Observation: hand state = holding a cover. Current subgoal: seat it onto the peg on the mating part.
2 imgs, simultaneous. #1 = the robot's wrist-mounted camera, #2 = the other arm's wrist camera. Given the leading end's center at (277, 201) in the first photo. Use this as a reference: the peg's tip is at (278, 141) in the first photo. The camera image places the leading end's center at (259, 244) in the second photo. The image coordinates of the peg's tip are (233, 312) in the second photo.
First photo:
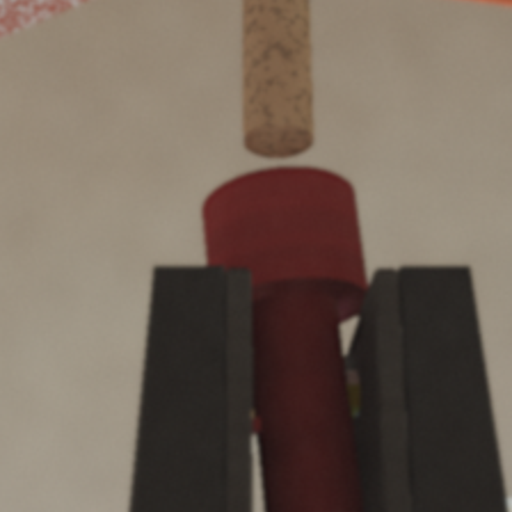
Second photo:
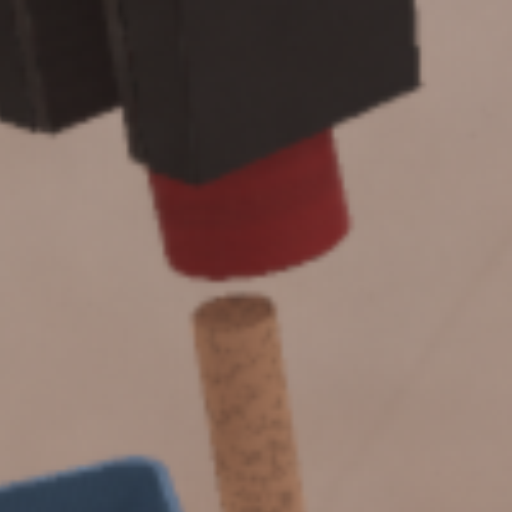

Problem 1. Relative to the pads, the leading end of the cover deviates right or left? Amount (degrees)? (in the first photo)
left, 5 degrees
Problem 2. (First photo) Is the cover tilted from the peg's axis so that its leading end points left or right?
left
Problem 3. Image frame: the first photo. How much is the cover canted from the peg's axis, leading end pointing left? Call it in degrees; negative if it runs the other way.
+5
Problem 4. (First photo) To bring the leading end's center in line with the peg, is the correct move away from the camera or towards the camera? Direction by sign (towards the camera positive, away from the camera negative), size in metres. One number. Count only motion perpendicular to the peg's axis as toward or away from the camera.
+0.004
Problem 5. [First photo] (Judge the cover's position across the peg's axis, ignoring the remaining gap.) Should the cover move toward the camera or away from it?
toward
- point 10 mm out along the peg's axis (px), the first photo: (280, 238)
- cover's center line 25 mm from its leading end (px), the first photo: (307, 454)
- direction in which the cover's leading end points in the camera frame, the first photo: [-0.09, -0.95, 0.31]
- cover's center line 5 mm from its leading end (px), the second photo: (246, 185)
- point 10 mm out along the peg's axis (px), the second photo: (214, 195)
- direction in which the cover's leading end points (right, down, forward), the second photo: [0.19, 0.95, 0.23]
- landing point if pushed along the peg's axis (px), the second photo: (266, 295)
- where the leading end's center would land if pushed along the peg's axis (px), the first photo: (277, 160)
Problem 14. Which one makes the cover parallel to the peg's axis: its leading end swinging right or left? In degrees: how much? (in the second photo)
left, 3 degrees
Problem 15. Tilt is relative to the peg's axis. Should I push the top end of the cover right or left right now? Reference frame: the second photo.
Right
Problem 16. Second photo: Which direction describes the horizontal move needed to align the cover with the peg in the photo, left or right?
Left
